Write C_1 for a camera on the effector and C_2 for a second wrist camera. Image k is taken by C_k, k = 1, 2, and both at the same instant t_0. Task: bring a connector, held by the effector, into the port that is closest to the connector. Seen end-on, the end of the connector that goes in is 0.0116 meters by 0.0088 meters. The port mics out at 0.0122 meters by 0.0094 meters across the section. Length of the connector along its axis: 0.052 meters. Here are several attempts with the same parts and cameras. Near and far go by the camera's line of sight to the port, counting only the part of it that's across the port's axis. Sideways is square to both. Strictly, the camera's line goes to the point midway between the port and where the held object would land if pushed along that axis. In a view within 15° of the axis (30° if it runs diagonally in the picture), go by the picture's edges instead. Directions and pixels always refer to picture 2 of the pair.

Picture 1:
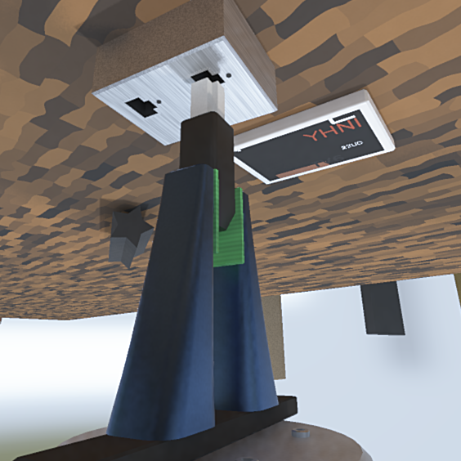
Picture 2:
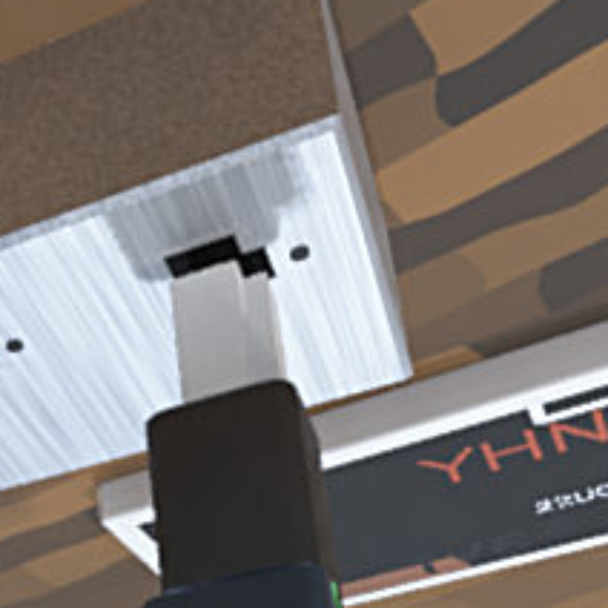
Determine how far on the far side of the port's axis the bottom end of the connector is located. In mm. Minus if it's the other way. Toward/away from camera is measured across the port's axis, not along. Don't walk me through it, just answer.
0.0

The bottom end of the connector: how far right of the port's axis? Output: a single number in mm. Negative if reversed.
0.0

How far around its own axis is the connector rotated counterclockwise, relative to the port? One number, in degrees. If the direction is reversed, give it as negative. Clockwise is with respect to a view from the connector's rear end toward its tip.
0.0
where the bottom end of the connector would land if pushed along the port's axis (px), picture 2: (213, 279)
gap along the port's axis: 2.7 mm

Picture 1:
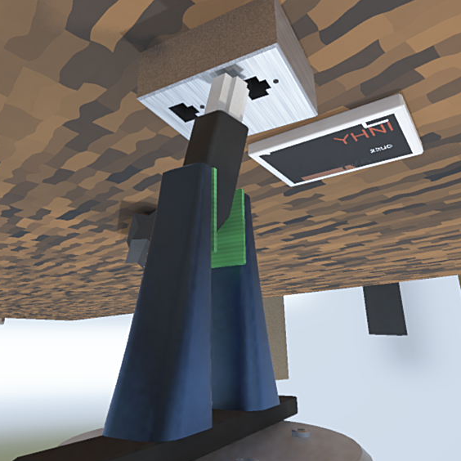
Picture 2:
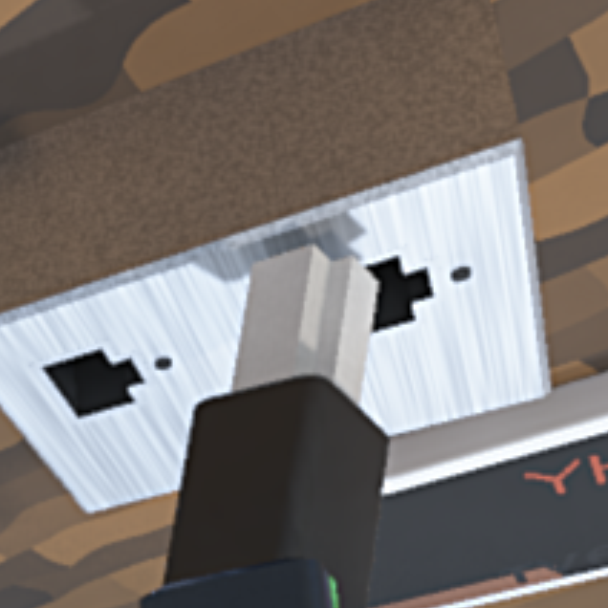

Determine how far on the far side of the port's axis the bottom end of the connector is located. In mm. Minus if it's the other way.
-9.0

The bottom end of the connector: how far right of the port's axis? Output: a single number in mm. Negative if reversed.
-5.1

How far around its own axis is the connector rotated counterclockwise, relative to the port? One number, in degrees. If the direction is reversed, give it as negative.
17.8
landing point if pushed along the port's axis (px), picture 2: (310, 261)
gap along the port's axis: 2.5 mm
